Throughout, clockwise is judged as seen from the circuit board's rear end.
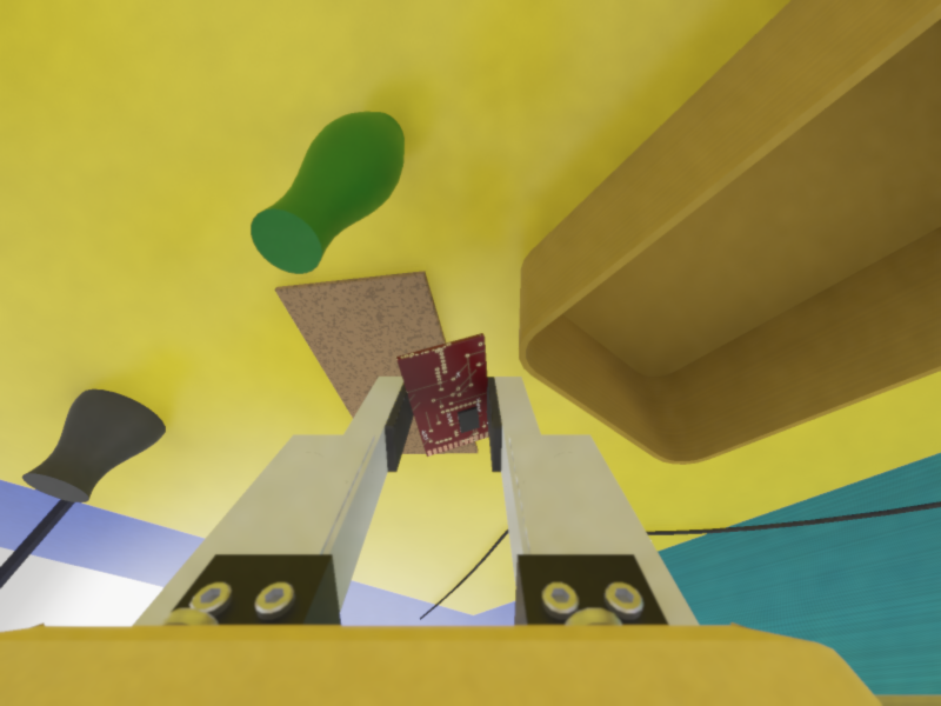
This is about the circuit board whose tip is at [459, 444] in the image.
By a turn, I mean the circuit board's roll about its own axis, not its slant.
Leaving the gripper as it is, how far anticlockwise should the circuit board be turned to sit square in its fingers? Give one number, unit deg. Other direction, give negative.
-17.7
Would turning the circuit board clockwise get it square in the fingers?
yes
